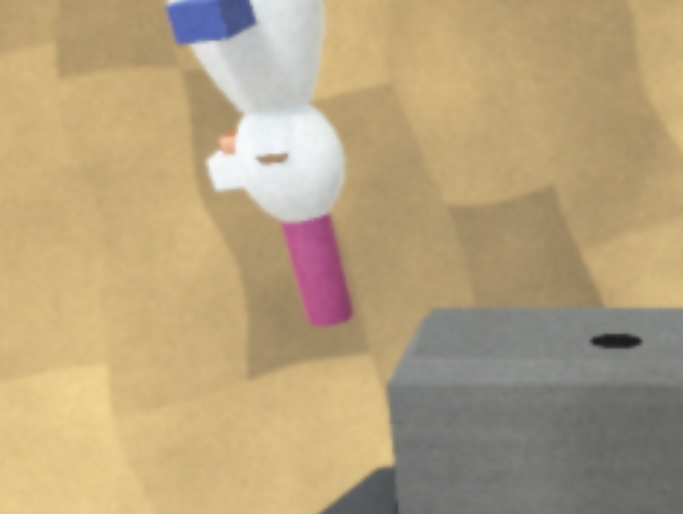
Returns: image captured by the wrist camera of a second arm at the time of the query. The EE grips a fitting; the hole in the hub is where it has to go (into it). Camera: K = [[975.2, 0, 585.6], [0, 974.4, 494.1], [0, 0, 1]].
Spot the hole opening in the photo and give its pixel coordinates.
(616, 341)
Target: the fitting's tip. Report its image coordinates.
(331, 317)
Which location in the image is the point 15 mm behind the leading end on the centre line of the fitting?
(293, 172)
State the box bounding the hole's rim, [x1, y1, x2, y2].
[590, 333, 642, 349]
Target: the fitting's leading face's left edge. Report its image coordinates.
(308, 320)
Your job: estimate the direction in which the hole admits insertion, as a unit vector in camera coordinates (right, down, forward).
[0.00, 0.90, 0.44]
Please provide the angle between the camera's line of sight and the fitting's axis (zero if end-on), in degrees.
69
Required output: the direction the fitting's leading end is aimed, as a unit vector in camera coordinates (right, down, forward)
[0.10, 0.83, 0.55]
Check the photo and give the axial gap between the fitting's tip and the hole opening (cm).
0.12
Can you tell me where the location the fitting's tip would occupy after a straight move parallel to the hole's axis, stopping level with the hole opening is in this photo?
(332, 328)
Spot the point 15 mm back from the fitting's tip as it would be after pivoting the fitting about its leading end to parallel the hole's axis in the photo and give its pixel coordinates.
(313, 167)
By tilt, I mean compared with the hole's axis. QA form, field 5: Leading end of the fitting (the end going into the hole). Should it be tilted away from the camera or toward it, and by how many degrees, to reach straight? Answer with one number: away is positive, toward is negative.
-7°
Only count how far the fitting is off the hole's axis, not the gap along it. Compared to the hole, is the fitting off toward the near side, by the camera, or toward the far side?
Toward the far side, 7.9 mm.
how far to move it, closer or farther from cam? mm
closer, 7.9 mm
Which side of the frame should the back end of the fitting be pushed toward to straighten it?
Right
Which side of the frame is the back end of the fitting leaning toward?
Left
